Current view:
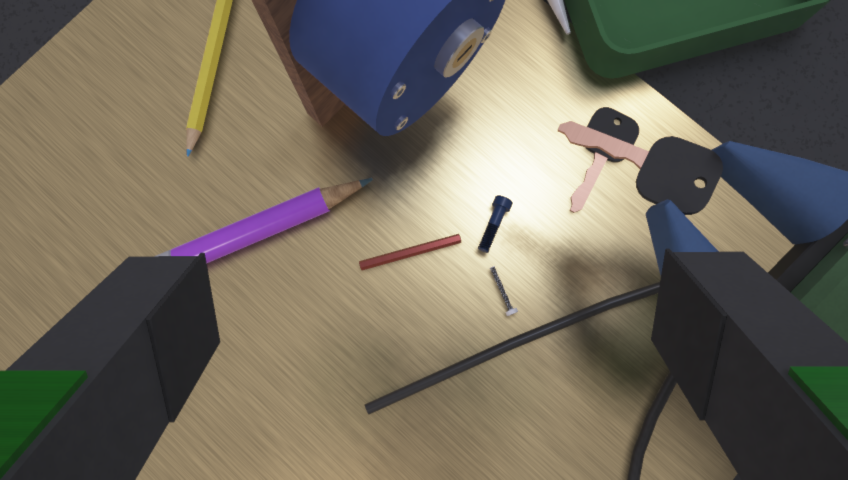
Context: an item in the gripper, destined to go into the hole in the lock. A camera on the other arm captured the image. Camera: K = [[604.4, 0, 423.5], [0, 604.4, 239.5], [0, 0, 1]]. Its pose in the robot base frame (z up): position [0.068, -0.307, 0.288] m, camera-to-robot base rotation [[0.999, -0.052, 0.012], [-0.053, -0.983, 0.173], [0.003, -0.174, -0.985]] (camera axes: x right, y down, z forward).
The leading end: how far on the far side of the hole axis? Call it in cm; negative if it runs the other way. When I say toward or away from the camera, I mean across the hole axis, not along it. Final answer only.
-0.20
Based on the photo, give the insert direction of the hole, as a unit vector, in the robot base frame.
[-0.70, 0.71, 0.00]
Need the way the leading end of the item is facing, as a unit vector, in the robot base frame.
[-0.84, 0.51, -0.21]
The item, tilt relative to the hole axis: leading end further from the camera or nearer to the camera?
further
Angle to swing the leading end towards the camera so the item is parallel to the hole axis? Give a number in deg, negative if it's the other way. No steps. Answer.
5.8
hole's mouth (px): (464, 53)
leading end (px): (558, 127)
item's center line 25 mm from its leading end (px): (624, 153)
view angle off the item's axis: 80.7 deg
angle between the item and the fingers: 23.2 deg
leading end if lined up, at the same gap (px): (556, 130)
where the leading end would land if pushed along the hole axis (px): (465, 49)
